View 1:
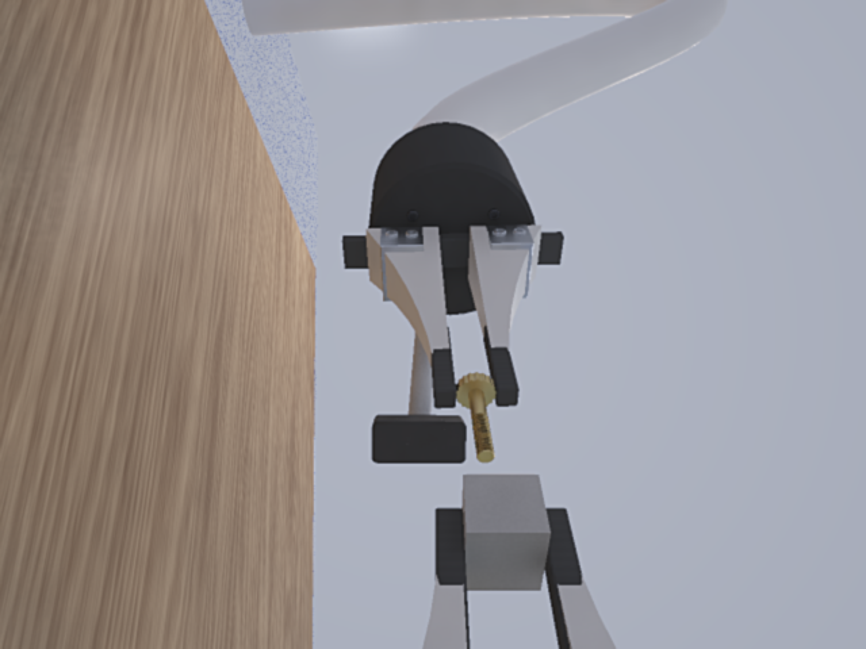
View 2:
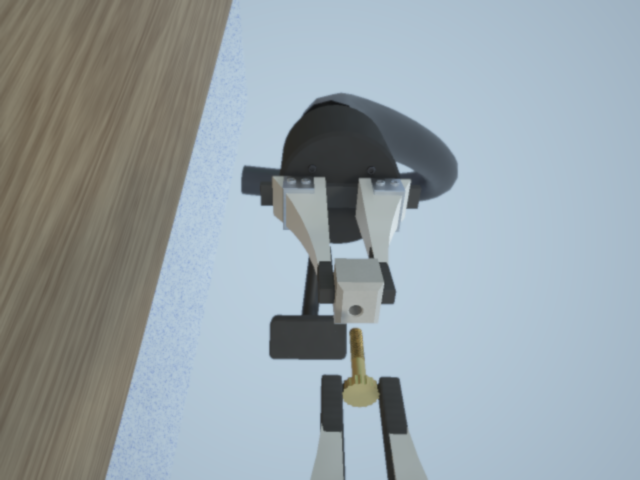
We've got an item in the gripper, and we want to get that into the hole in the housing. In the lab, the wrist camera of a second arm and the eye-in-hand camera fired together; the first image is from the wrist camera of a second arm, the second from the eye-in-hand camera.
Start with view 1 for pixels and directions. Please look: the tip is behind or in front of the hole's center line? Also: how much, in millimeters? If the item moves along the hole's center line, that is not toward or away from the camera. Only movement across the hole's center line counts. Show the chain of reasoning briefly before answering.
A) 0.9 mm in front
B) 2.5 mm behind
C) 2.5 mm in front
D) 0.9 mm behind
Tip at (485, 457), hole at (492, 491)
Gap along the axis ≈ 10.6 mm
Pushed straight in, it lands at (489, 489)
Its miss has a component of 2.4 px toward the viewer
Scale that way ≈ 2.77 px/mm
Offset = 2.4 / 2.77 = 0.9 mm
Answer: A
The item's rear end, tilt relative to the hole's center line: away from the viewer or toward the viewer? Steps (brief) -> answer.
Tip at (485, 457)
20 mm back along its center line: (477, 405)
If it were straight, that would be at (480, 406)
The difference has a component of 1.9 px toward the viewer
At about 2.62 px/mm, that's 1.9 / 2.62 = 0.7 mm
Its rear end leans asin(0.7 / 20) = 2° that way, so its tip points away from the viewer
Answer: Toward
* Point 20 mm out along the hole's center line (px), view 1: (486, 434)
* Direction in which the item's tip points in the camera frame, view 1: [0.04, 0.57, -0.82]
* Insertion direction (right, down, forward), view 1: [0.00, 0.54, -0.84]
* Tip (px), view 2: (355, 331)
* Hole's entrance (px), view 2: (355, 311)
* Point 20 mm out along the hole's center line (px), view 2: (361, 349)
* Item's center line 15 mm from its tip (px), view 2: (358, 363)
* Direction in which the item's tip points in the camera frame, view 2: [0.01, -0.55, 0.84]
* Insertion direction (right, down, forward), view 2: [-0.03, -0.52, 0.85]
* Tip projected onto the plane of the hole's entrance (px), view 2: (352, 312)
